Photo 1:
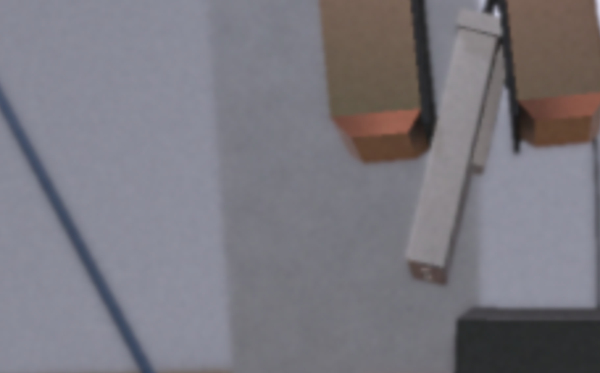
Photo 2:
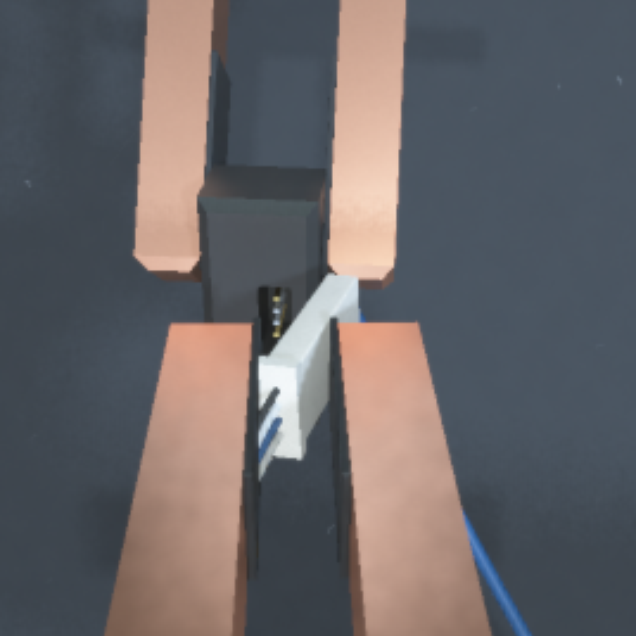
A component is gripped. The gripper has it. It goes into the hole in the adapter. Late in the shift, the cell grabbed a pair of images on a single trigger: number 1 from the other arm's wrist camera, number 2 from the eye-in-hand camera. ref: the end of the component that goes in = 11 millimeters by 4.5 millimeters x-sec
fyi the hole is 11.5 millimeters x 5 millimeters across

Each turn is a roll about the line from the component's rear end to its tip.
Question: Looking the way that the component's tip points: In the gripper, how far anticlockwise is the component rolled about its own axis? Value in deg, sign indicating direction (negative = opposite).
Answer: 3
